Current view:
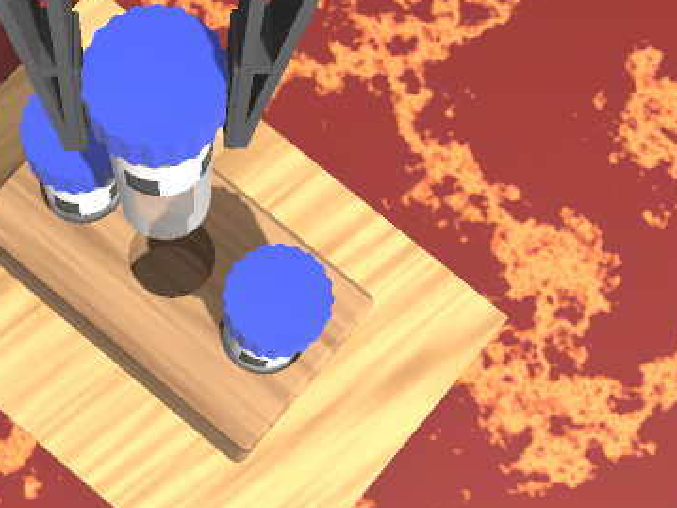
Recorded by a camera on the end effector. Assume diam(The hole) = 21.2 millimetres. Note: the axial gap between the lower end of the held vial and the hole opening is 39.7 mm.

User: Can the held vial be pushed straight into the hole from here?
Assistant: Not yet. Swing the held vial's upper end 2.3° right, pivoting on its tip. Shift the held vial 2.0 mm right. Then push it straight in.
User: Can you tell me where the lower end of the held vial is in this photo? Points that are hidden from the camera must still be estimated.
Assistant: (165, 196)
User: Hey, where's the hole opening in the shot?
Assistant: (171, 255)
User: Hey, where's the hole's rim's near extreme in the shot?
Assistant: (170, 298)
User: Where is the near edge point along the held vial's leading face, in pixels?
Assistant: (163, 236)
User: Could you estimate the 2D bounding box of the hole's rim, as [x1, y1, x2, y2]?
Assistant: [128, 214, 215, 298]
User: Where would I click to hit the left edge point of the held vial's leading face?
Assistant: (125, 195)
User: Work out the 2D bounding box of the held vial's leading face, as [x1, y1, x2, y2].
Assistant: [125, 157, 206, 236]
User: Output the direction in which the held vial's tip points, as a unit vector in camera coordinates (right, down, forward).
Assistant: [0.04, 0.13, 0.99]
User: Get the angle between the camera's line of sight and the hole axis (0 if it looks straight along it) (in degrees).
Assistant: 16.9°
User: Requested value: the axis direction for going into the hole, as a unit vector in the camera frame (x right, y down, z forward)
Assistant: [0.00, 0.15, 0.99]
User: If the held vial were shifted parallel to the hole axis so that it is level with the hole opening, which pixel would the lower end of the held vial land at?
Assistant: (163, 253)
